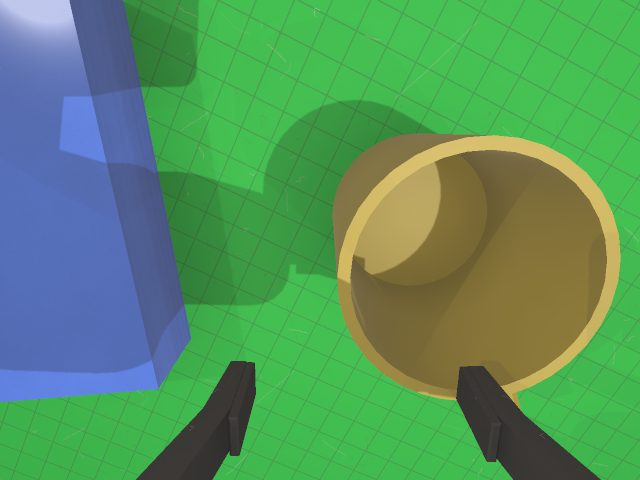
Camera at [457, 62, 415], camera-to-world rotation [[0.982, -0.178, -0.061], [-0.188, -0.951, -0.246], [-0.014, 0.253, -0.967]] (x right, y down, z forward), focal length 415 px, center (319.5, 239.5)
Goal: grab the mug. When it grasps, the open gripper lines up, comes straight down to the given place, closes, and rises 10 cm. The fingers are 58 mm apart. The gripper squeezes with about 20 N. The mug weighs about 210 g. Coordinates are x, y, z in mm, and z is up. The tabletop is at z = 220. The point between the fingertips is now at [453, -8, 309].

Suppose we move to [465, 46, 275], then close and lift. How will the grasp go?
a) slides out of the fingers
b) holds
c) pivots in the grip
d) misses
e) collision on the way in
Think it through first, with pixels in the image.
Open fingertips: [273, 173] and [447, 176]
Their height above the table: 55 mm
Way in: clear.
The fingers overlap it by 34 mm from their tips.
Width at the pads: 12 mm
Once gripped, the pads press on it head-on.
Weight: about 210 g
Center of mass: [435, 248], 41 mm horizontally from the middle of where it's gripped
The pads can hold that.
Answer: b

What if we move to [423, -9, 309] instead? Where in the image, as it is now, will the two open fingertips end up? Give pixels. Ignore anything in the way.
[156, 394] and [354, 399]

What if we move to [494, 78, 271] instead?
[340, 53] and [523, 55]

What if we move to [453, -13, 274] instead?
[273, 334] and [429, 337]

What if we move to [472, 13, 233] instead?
[314, 233] and [444, 236]

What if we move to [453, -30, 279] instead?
[281, 382] and [438, 385]

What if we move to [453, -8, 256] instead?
[276, 304] and [417, 307]

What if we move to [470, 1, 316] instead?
[306, 353] and [527, 357]

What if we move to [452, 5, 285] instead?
[257, 303] and [429, 307]
